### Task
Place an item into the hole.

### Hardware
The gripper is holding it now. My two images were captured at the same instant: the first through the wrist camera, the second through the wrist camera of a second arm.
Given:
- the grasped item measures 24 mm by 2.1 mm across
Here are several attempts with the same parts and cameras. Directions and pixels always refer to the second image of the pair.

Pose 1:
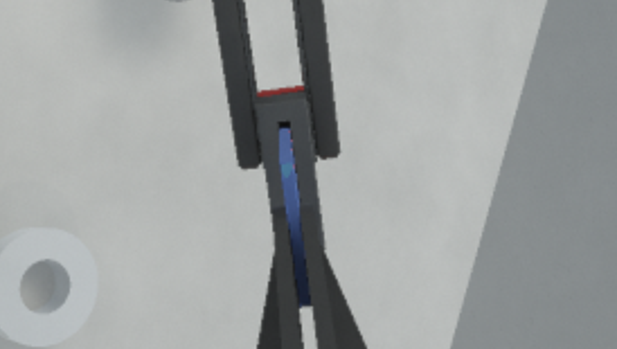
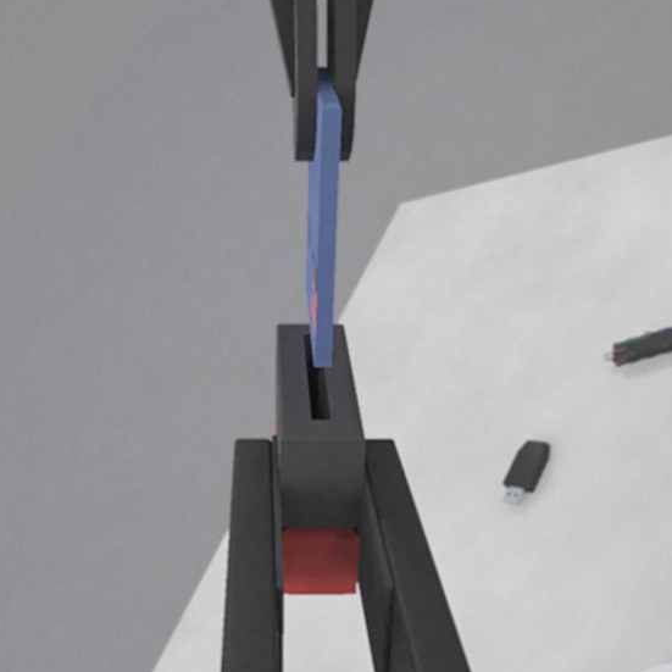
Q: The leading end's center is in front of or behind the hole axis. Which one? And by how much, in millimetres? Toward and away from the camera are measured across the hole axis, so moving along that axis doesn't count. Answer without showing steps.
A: 0.0 mm
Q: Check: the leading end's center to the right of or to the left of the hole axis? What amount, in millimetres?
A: 0.0 mm
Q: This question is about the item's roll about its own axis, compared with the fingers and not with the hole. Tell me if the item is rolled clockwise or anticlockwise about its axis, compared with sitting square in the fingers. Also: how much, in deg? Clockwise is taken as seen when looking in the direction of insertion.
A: 0 degrees
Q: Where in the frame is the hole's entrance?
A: [315, 373]
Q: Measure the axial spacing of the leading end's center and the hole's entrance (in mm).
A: 7.5

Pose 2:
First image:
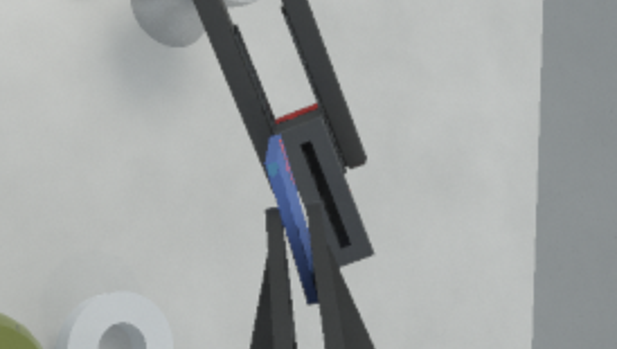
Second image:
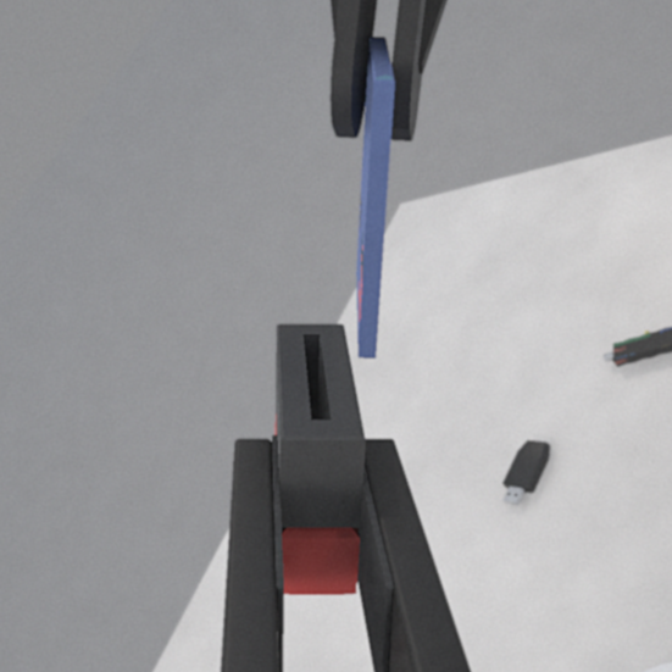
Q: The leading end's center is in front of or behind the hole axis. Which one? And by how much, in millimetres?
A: 5.0 mm in front
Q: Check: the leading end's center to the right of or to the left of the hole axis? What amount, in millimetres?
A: 6.2 mm right
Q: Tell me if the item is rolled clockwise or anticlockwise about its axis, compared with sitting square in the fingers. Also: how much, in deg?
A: 9 degrees anticlockwise
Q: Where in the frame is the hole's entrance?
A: [315, 373]
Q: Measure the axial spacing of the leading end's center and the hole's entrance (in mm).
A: 11.9

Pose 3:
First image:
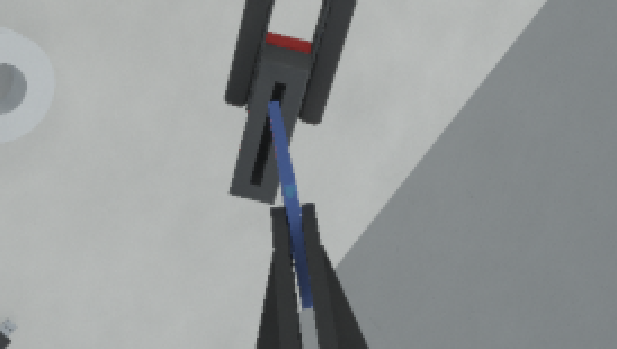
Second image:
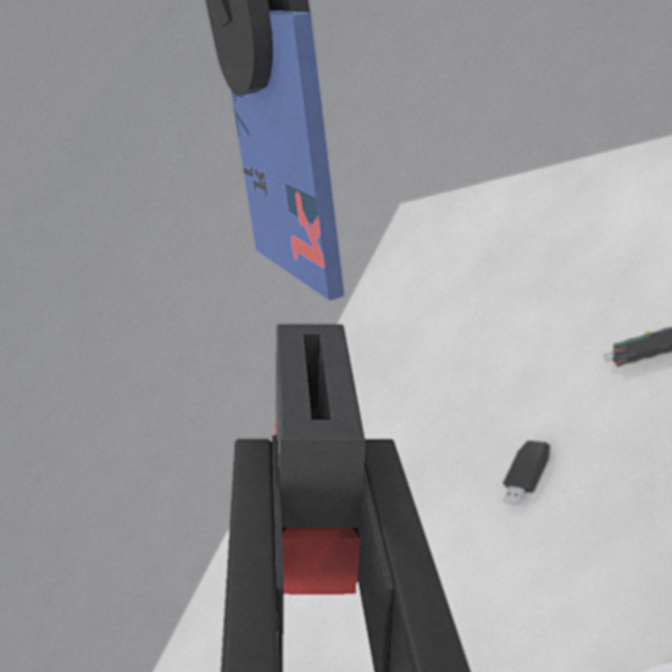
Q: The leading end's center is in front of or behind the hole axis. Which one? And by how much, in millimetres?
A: 2.8 mm in front
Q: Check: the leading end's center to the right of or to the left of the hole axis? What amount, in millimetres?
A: 2.9 mm left
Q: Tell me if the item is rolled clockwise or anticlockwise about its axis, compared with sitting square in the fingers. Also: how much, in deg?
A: 0 degrees
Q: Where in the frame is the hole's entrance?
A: [315, 373]
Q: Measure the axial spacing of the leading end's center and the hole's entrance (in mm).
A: 16.3
